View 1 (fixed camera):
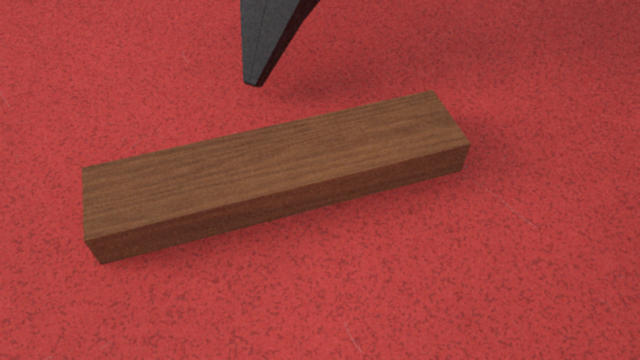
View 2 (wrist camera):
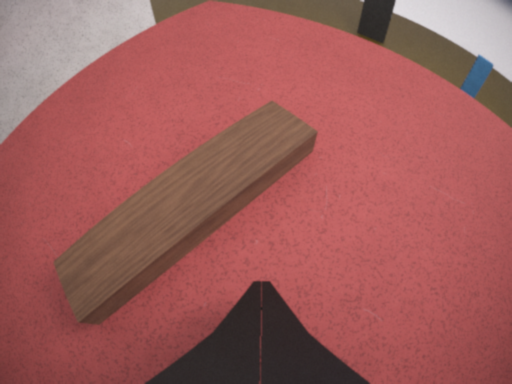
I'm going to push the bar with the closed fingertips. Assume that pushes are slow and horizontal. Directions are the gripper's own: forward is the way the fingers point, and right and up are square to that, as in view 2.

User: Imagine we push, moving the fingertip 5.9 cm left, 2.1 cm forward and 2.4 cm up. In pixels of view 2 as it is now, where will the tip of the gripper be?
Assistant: (155, 223)

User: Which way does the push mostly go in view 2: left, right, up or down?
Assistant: left

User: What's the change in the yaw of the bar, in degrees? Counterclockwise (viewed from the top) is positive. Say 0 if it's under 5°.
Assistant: -16
